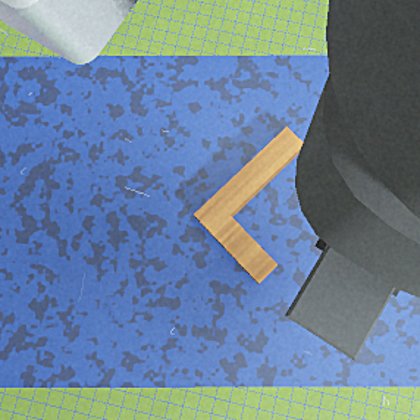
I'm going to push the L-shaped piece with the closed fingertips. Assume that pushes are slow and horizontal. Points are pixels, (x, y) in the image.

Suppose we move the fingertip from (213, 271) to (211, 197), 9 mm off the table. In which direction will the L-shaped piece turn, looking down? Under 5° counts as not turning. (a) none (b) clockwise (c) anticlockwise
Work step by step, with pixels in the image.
In the image, it goes mostly up.
The center of mass is at (248, 204).
The push's line passes left of the center of mass.
Pushing up, left of the center of mass, turns it clockwise.
Answer: b
